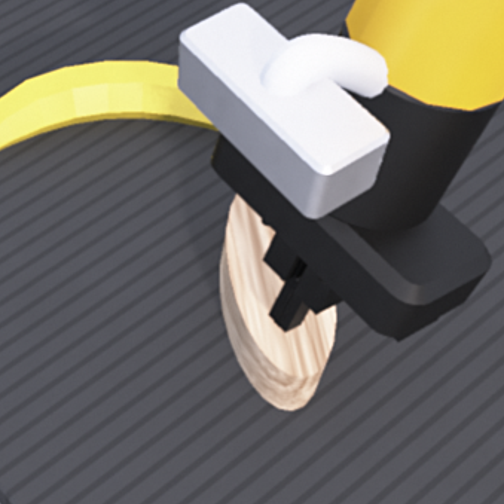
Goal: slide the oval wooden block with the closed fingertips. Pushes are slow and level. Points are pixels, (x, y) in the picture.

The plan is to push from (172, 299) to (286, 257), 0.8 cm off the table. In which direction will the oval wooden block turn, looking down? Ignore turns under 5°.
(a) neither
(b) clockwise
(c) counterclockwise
b
